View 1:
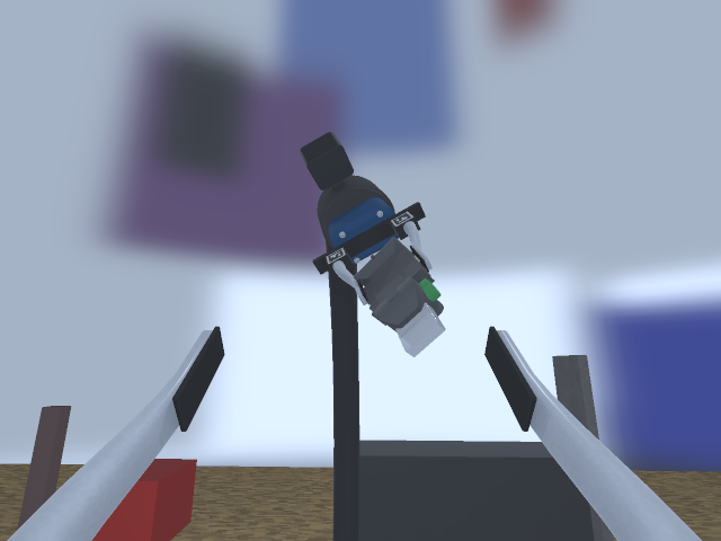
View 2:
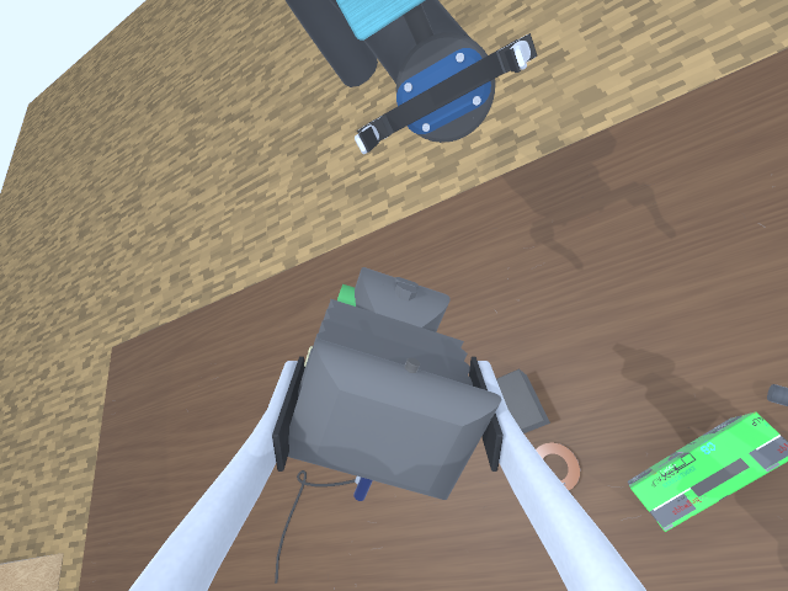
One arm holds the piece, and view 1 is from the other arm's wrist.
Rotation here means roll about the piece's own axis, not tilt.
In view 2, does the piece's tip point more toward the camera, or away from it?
away

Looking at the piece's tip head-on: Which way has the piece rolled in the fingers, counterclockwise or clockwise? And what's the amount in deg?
counterclockwise, 19°

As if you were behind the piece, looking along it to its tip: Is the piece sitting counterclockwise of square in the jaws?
no
